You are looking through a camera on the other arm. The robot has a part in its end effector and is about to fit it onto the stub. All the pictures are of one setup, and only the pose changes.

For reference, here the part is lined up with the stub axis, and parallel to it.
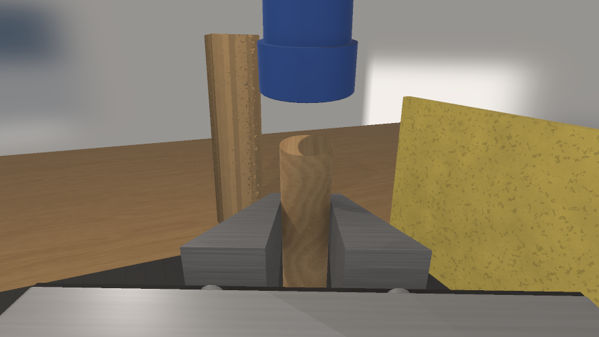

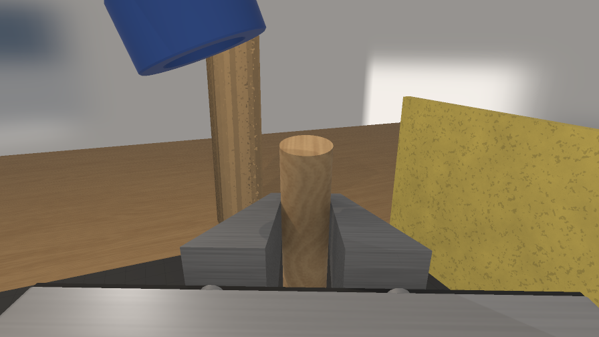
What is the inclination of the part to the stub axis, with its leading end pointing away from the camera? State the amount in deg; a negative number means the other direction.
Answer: -11
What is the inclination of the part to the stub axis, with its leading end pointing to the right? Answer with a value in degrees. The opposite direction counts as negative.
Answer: +19
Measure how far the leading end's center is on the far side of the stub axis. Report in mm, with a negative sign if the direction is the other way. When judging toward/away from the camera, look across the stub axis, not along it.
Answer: -21.1
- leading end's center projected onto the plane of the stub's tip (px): [220, 185]

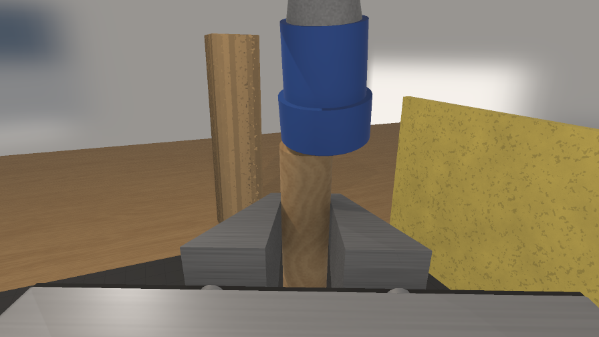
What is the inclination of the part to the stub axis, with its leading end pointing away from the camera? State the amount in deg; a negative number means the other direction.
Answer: +4
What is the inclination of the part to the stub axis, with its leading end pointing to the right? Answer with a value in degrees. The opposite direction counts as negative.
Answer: +3
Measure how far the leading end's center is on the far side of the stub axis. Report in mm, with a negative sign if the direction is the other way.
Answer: +1.1
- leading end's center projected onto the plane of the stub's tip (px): [324, 143]

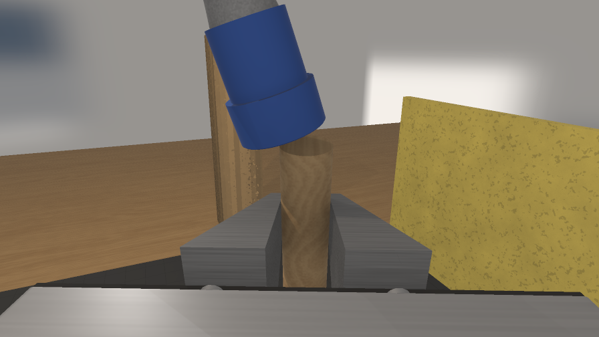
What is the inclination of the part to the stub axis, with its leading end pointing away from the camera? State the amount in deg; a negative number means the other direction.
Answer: -3
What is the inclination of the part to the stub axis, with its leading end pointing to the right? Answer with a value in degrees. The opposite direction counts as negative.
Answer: +17
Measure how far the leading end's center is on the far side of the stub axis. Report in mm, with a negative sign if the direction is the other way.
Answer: +1.6
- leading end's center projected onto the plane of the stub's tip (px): [283, 142]

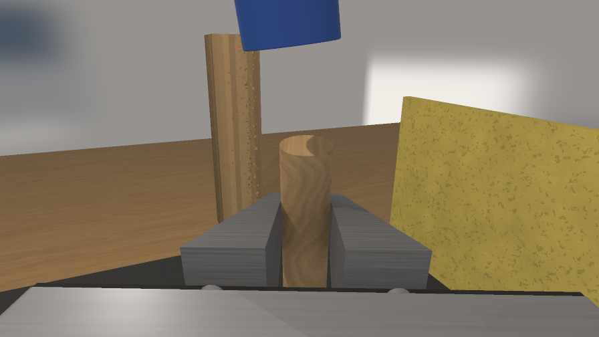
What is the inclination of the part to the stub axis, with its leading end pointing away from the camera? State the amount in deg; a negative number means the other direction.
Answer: -5
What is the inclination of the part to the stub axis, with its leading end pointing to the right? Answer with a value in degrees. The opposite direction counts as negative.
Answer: +7
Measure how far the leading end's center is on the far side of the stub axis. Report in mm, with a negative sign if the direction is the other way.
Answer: +1.3
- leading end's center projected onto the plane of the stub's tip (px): [292, 143]

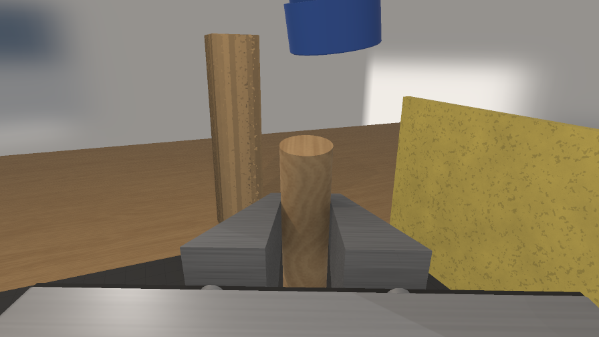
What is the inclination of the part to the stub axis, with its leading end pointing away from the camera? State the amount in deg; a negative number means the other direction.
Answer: 0
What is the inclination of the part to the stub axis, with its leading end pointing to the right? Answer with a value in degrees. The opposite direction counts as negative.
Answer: +7
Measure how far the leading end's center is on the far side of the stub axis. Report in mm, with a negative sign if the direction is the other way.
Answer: +9.4
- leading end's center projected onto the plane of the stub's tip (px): [331, 133]

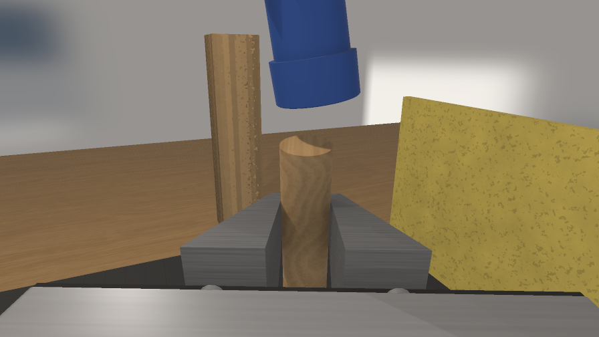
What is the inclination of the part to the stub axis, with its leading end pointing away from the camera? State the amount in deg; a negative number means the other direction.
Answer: -5
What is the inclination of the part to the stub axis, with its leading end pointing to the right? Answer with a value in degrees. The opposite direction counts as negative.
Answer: +9
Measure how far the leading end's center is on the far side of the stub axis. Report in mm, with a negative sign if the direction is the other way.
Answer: +9.6
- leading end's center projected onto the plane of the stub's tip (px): [317, 132]

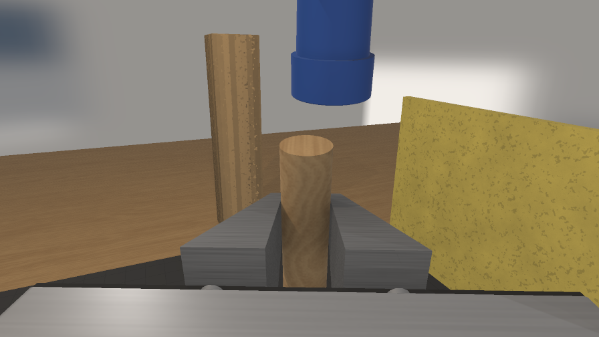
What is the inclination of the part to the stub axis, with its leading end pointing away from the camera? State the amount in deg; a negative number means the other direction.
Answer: 0
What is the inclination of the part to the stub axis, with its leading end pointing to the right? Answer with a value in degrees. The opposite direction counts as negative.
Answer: 0
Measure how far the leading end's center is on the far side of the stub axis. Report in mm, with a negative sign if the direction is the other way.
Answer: +17.3
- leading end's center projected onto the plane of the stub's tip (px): [329, 124]
